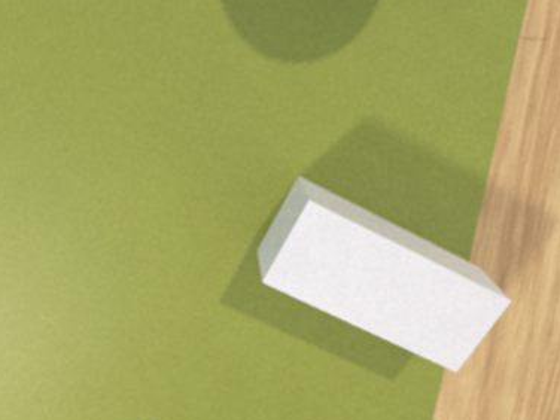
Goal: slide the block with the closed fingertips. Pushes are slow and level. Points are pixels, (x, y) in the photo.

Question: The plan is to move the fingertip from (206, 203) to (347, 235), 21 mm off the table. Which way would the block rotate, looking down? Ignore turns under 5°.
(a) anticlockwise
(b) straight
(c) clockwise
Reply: c
